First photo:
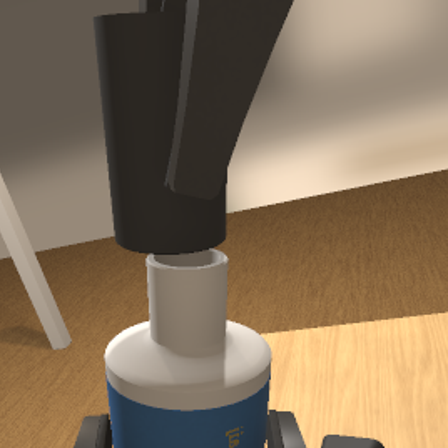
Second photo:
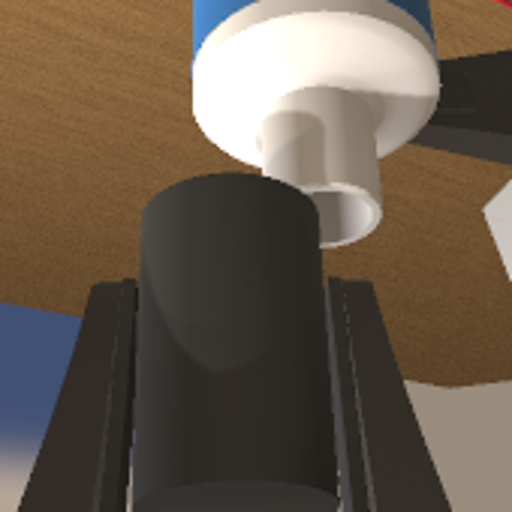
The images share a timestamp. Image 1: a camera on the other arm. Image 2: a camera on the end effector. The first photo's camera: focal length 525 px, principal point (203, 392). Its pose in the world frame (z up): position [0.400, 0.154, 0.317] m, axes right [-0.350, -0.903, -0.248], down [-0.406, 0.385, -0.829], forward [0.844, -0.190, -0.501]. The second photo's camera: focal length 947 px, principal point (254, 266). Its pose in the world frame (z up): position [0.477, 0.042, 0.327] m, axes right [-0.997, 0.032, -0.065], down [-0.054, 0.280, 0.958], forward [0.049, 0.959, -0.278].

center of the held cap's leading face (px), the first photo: (170, 238)
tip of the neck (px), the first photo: (187, 256)
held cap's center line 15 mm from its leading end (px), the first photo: (166, 137)
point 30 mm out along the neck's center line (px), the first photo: (184, 10)
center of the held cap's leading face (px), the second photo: (230, 221)
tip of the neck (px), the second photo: (323, 218)
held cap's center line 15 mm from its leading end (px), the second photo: (233, 356)
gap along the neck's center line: 0 mm
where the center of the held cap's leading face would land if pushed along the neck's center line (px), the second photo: (230, 218)
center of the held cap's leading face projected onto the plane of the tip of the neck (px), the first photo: (171, 240)
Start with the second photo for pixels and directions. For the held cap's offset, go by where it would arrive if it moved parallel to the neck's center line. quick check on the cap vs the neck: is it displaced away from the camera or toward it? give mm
toward the camera, 1 mm
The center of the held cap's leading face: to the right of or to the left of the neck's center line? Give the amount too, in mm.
10 mm left
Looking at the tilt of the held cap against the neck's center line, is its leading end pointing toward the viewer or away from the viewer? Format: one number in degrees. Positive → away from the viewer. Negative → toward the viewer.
-1
